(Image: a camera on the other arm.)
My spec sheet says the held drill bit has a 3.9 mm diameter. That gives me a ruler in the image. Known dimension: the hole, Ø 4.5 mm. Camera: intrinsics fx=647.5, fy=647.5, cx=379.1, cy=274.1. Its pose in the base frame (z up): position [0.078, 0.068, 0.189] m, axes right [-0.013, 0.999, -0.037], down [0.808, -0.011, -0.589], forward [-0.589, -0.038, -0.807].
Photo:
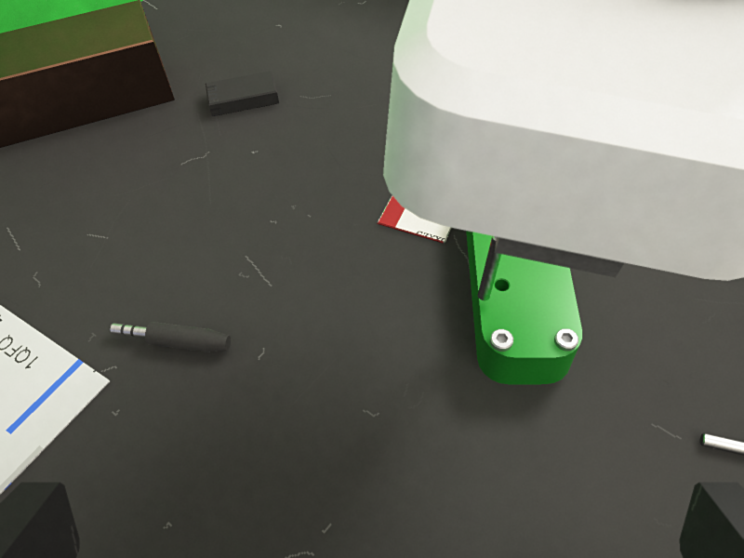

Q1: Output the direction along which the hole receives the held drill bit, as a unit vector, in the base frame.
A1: [0.00, 0.00, -1.00]

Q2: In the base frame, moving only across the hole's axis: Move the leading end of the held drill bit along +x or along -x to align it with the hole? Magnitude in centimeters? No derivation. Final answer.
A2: -x, 0.67 cm

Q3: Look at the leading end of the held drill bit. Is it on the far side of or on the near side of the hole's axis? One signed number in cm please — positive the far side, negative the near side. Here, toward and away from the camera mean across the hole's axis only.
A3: -0.80

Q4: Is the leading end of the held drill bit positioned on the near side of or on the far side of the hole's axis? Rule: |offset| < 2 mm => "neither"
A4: near side

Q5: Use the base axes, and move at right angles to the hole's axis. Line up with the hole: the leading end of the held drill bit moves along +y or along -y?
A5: +y

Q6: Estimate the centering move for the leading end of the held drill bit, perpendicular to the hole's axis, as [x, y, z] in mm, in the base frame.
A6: [-6.7, 6.7, 0.0]

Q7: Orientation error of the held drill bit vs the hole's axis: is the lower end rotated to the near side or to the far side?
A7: near side

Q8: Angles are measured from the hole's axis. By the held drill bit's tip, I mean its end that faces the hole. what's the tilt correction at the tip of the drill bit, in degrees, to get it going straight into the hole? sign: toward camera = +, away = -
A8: -6°

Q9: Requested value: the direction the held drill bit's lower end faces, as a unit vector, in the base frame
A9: [0.09, -0.08, -0.99]

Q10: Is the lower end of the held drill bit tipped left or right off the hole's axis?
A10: left

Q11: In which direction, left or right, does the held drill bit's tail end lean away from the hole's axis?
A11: right

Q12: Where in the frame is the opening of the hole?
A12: (501,284)

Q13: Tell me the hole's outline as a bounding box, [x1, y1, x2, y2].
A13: [494, 279, 509, 290]

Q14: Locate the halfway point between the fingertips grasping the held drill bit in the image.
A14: (511,217)

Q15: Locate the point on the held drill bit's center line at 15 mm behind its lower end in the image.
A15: (491,264)

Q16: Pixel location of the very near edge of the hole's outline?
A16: (500,290)

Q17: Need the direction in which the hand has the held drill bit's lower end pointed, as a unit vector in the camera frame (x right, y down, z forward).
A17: [-0.05, 0.66, 0.75]

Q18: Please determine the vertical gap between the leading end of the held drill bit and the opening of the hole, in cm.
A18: 0.31 cm

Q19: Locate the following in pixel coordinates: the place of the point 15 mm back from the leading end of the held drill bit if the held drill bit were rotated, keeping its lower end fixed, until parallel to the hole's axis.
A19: (488,267)

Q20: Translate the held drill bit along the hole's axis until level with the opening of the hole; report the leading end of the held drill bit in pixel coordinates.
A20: (482,302)
